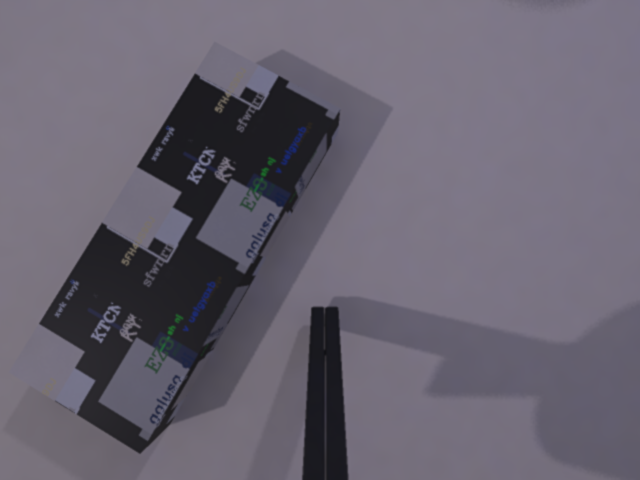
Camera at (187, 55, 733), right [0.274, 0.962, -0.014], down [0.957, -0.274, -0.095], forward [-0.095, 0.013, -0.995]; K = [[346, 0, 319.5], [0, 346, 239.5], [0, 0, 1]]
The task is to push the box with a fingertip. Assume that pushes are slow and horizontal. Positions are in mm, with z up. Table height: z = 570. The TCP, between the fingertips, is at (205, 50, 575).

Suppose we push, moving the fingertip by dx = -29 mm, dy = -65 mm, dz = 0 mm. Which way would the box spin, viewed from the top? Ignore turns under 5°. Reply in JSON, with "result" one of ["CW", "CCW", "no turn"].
{"result": "CW"}
